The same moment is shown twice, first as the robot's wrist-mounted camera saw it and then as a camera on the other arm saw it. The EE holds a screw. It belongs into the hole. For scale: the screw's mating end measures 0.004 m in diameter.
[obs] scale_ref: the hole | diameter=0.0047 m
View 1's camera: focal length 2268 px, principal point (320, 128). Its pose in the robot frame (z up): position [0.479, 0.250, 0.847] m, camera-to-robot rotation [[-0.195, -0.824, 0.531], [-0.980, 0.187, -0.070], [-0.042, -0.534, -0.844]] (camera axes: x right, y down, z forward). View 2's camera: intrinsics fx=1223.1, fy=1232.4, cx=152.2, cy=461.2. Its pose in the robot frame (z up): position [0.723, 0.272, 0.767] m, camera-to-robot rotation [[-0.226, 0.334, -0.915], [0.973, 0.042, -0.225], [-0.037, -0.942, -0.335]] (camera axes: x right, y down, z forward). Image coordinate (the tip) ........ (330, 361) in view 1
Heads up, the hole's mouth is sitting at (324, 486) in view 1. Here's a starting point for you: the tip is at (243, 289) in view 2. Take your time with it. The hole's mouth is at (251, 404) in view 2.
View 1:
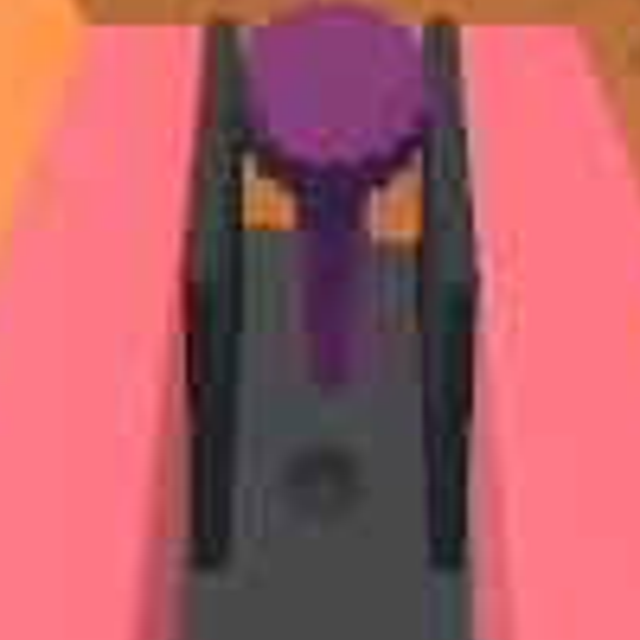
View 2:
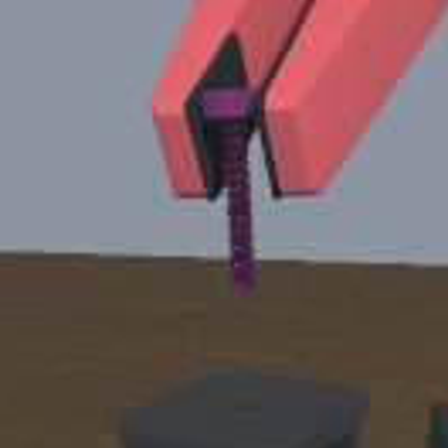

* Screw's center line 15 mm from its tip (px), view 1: (331, 231)
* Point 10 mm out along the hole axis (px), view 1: (318, 421)
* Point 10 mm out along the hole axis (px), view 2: (250, 342)
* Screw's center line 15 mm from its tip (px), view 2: (238, 189)
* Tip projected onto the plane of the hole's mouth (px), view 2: (245, 403)
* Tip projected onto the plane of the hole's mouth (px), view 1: (341, 486)
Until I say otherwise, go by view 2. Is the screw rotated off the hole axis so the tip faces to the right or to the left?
Right
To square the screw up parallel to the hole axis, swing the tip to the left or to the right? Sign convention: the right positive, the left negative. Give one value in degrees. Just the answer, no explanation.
-2
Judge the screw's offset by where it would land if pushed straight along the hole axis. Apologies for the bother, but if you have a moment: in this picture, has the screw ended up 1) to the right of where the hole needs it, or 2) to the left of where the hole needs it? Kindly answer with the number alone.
2
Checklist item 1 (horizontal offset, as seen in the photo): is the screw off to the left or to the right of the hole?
Left
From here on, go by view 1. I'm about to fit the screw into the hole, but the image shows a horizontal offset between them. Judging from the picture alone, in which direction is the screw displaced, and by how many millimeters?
Right, 1 mm.
